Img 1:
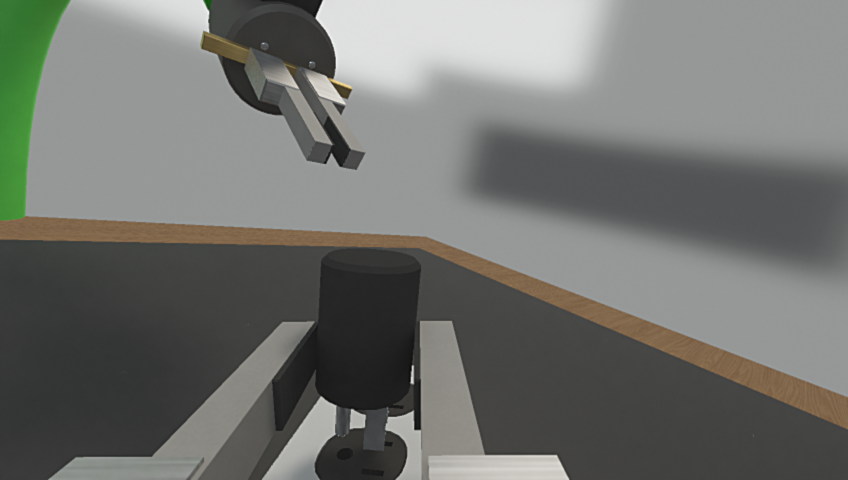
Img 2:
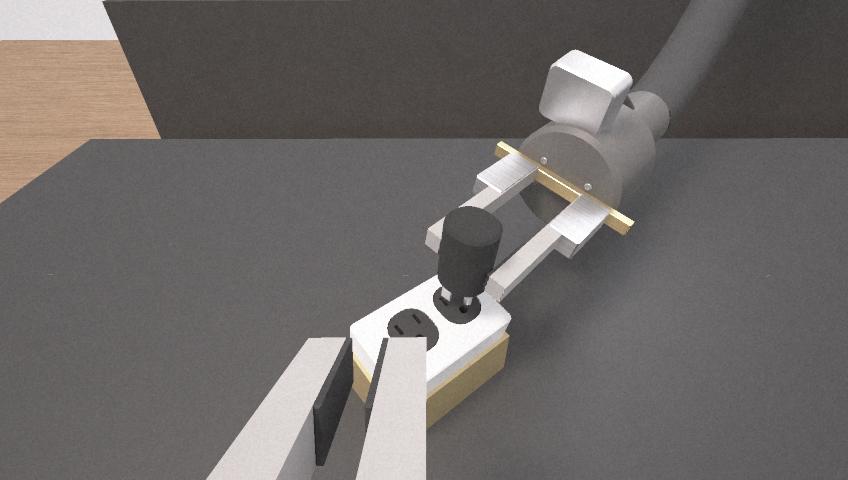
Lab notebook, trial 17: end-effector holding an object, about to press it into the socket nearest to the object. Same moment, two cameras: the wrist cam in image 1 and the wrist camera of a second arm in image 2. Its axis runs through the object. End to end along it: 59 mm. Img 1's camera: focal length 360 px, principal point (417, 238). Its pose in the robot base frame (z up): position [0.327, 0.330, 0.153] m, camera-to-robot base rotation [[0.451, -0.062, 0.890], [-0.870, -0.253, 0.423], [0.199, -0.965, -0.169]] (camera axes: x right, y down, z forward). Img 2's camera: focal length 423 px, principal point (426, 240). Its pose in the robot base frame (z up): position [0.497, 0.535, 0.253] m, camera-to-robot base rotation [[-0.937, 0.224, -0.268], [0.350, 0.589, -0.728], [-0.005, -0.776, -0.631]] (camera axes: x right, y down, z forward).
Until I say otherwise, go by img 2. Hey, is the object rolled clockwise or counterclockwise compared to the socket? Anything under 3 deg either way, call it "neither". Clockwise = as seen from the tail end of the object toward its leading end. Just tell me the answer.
Counterclockwise
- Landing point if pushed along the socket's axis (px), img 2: (457, 303)
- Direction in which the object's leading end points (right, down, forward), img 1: [-0.09, 0.98, 0.15]

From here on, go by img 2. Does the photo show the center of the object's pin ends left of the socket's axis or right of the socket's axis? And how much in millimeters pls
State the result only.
Right, 0.3 mm
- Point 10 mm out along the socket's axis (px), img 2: (460, 293)
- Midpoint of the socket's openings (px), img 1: (362, 455)
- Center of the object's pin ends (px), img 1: (360, 433)
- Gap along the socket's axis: 7.4 mm
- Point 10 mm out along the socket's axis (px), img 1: (361, 427)
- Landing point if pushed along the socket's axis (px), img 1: (360, 454)

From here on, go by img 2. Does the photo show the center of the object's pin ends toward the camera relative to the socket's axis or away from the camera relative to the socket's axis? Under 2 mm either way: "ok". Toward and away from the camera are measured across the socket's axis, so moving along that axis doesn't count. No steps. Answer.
ok
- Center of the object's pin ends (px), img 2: (459, 296)
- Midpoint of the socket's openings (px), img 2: (457, 302)

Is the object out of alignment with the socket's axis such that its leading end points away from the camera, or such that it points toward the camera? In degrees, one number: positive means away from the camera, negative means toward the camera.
-3

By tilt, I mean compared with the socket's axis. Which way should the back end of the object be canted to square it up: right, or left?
It should be canted right.

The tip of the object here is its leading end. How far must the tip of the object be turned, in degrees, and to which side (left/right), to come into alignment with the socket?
5 degrees, left
